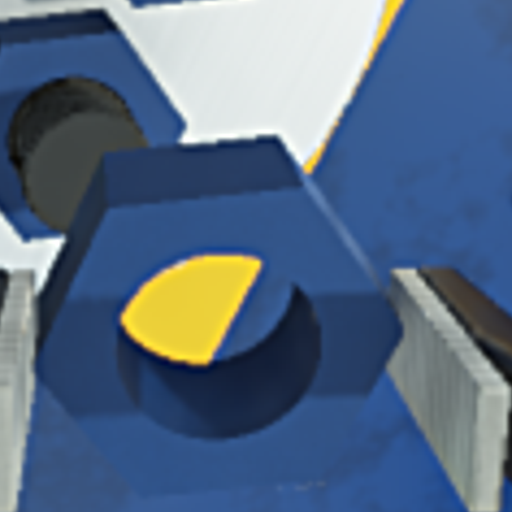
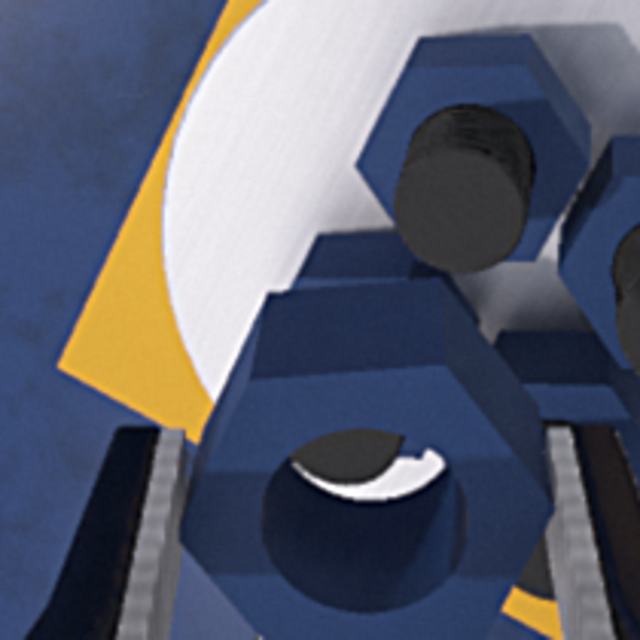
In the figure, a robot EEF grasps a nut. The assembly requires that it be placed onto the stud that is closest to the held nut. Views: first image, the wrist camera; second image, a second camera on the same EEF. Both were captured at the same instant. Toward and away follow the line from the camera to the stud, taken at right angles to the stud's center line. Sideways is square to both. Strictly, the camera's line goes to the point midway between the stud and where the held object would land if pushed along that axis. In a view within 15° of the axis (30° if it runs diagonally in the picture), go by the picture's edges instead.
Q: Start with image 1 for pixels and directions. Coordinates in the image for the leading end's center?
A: [202, 279]
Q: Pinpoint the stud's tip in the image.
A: [89, 177]
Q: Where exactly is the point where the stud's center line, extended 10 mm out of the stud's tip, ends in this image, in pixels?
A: [101, 202]
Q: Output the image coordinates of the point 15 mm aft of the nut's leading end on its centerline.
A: [216, 341]
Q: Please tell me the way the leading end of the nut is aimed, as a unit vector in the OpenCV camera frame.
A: [-0.03, -0.38, 0.93]
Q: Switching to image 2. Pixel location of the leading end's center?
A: [368, 417]
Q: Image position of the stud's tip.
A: [459, 212]
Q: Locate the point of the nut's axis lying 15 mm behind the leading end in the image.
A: [364, 508]
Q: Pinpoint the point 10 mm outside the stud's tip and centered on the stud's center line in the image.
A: [451, 244]
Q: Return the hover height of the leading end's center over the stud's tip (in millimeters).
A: 45 mm
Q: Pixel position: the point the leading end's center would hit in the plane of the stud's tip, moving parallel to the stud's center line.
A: [422, 234]
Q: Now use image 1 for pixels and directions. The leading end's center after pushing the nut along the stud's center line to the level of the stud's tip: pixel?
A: [126, 150]
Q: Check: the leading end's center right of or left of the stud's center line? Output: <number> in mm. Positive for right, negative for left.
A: 6
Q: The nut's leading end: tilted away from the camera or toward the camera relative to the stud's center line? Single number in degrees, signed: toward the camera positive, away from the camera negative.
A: -4.1
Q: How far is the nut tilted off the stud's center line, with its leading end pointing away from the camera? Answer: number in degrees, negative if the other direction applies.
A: 4.1
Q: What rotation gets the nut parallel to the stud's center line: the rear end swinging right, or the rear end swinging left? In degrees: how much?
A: right, 7.2 degrees
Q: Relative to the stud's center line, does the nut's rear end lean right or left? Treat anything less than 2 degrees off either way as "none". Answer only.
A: left
